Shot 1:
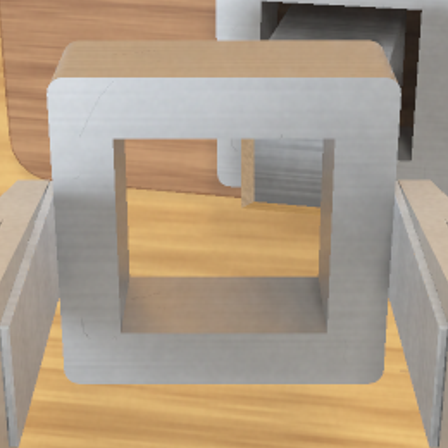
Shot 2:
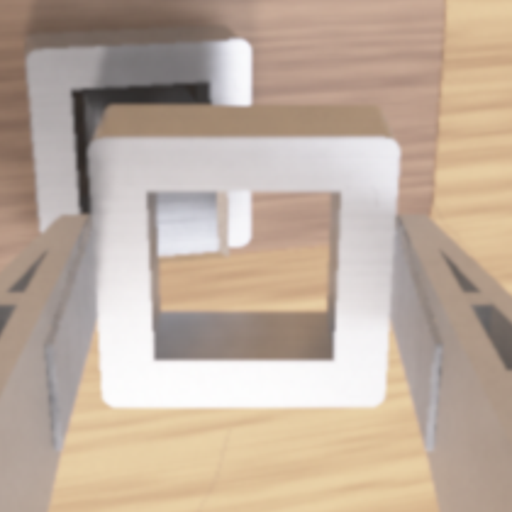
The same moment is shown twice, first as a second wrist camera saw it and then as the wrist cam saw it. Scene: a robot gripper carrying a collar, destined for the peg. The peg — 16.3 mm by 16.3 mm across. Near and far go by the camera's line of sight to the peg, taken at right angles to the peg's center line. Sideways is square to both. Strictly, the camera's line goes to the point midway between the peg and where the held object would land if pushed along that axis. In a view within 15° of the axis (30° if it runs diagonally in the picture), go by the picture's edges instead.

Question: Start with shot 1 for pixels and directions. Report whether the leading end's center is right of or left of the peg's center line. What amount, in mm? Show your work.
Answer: Leading end at [223, 189], peg at [305, 158]
Gap along the axis ≈ 10.6 mm
Pushed straight on, it lands at [243, 154]
Its miss has a component of 57.9 px left
Scale that way ≈ 8.4 px/mm
Offset = 57.9 / 8.4 = 6.9 mm
=> left, 6.9 mm
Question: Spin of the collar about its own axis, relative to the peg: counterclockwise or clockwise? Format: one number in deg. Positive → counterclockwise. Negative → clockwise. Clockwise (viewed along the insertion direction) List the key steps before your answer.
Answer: Across its leading end, its midline runs from [71, 189] to [376, 189]
Matched to the peg, that would run from [71, 189] to [376, 189]
So it's rolled about 0°
=> 0
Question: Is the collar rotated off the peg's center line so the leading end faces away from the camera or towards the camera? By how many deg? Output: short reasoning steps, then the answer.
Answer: Leading end at [223, 189]
10 mm back along its center line: [223, 225]
If it were straight, that would be at [203, 227]
The difference has a component of 9.5 px towards the camera
At about 8.39 px/mm, that's 9.5 / 8.39 = 1.1 mm
Its rear end leans asin(1.1 / 10) = 6° that way, so its leading end points away from the camera
=> away, 6°
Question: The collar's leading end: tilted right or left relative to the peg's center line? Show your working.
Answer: Leading end at [223, 189]
10 mm back along its center line: [223, 225]
If it were straight, that would be at [203, 227]
The difference has a component of 17.8 px right
At about 9.55 px/mm, that's 17.8 / 9.55 = 1.9 mm
Its rear end leans asin(1.9 / 10) = 11° that way, so its leading end points left
=> left
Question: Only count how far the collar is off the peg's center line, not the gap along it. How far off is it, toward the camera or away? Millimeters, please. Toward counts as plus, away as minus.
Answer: -2.9 mm
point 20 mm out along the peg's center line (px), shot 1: [274, 231]
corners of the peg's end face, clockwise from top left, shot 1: [254, 106], [359, 113], [354, 210], [253, 201]
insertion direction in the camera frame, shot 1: [0.22, -0.43, 0.87]
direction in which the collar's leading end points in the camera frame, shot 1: [0.00, -0.42, 0.91]
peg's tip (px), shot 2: [172, 211]
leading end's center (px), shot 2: [243, 234]
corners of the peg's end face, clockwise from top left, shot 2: [124, 171], [216, 165], [217, 250], [129, 258]
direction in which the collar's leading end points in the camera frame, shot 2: [0.00, -0.42, 0.91]
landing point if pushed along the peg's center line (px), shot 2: [227, 207]
